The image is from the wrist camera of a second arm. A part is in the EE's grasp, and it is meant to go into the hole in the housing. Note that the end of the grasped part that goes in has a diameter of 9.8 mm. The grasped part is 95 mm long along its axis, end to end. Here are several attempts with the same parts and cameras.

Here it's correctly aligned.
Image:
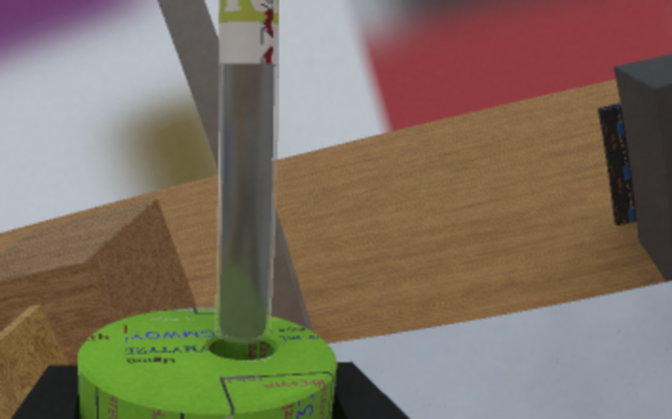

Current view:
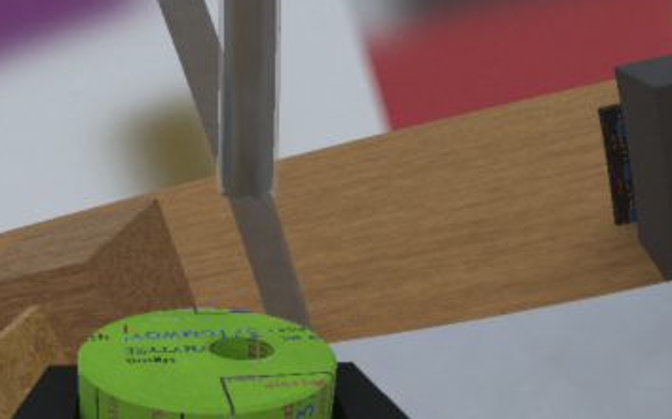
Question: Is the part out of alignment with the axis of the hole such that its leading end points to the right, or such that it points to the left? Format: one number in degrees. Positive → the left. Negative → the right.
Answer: 0
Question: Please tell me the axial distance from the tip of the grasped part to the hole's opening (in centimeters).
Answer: 2.76 cm

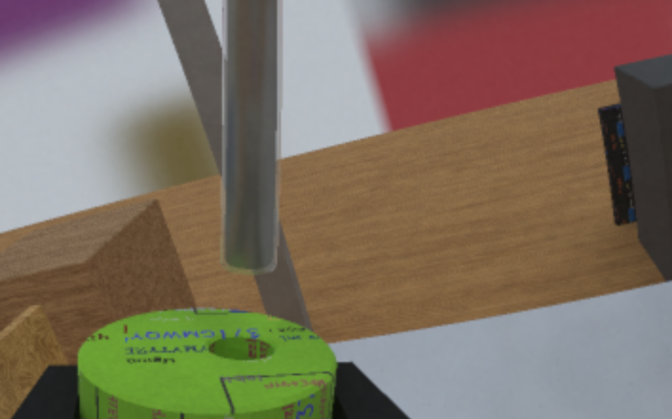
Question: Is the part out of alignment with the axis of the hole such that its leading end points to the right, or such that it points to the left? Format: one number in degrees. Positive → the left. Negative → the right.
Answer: 0
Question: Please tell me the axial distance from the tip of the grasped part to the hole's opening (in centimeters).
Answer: 1.45 cm

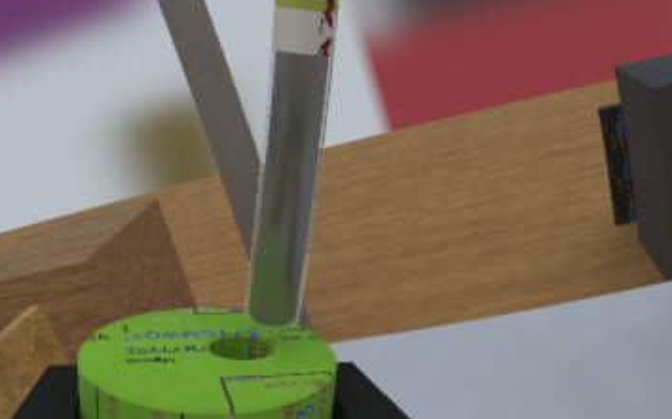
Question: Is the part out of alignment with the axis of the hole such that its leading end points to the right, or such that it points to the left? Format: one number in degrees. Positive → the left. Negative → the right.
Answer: 4
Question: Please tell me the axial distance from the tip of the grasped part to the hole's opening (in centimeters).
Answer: 0.48 cm
